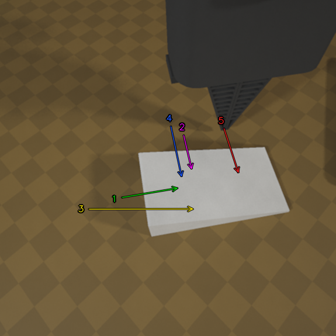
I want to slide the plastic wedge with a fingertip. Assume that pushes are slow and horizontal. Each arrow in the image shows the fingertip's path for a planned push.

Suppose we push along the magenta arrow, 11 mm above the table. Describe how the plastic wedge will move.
It slides along with almost no turn.
